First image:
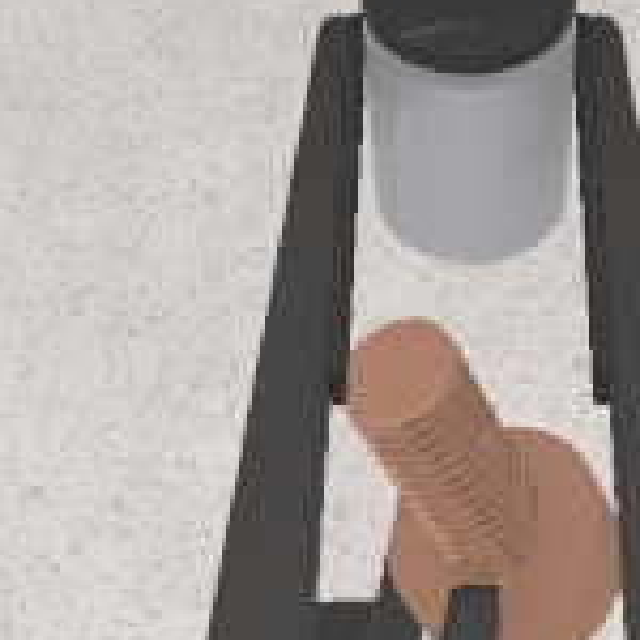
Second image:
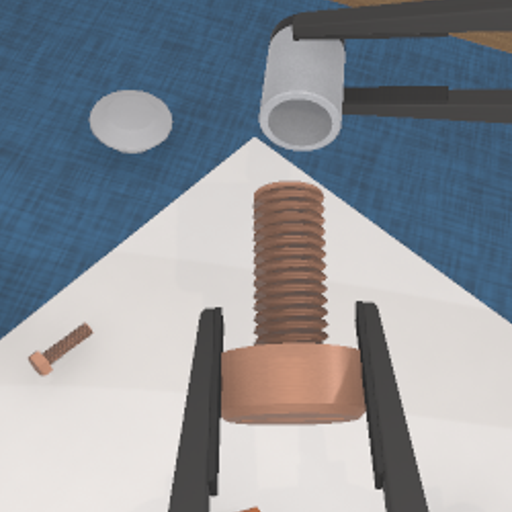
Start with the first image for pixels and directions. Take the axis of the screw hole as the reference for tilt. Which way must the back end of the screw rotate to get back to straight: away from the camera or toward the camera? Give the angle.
Away from the camera, 3°

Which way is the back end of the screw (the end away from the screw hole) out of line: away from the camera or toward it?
Toward it

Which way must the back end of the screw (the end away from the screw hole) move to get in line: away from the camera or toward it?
Away from the camera

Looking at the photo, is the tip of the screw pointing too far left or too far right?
It's pointing too far left.

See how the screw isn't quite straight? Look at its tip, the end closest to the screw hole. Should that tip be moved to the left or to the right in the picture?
Right

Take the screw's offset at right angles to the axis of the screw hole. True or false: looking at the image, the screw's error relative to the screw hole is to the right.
False
